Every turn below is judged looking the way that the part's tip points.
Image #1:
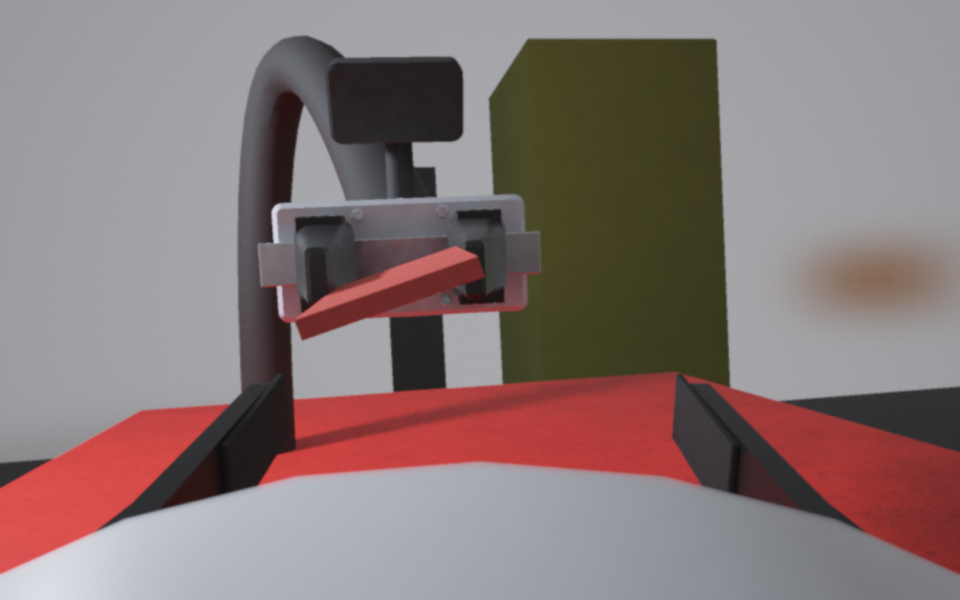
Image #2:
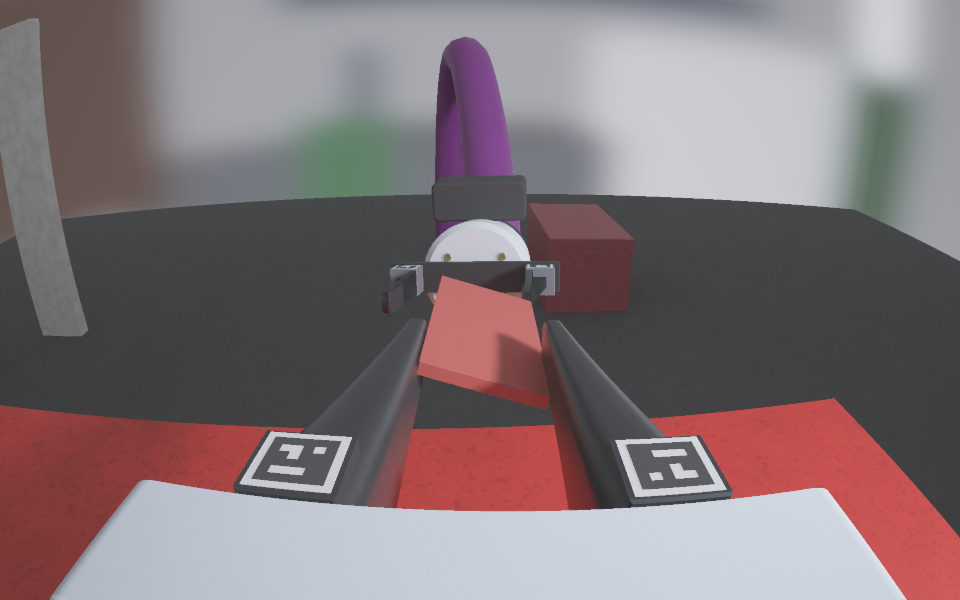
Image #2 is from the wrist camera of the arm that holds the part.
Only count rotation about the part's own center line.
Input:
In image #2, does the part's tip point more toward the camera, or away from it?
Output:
Away
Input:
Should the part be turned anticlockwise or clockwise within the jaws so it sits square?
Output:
Anticlockwise
